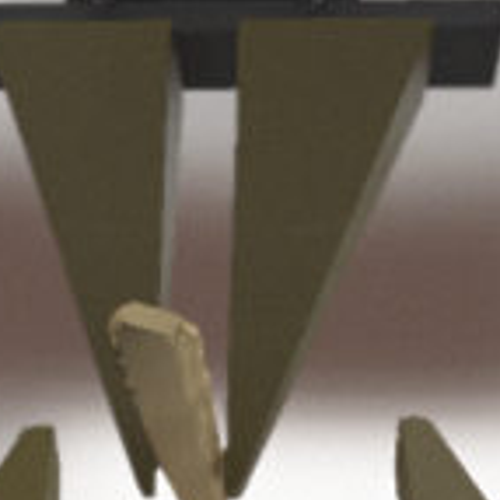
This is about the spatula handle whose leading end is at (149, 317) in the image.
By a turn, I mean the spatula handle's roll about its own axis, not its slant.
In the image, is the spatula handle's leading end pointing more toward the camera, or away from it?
Toward
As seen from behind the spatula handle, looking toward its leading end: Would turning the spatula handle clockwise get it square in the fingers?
Yes
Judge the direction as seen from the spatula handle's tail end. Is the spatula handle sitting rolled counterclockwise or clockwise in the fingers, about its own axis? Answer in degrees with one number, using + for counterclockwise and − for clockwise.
16
